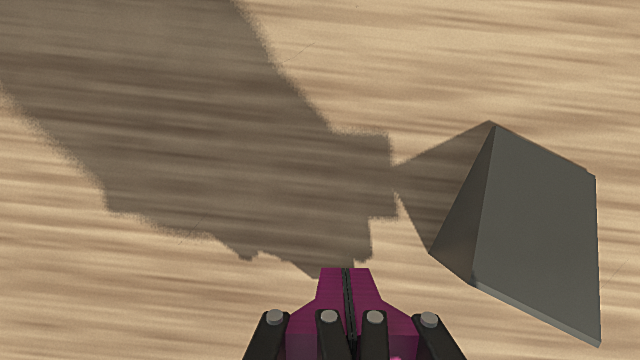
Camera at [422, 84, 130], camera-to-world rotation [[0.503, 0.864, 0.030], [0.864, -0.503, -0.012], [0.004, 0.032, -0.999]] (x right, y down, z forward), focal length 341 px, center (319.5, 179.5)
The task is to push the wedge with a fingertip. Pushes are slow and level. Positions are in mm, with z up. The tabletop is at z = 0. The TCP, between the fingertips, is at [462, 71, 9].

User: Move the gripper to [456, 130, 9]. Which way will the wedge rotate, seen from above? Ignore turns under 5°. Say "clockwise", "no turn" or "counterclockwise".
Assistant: clockwise
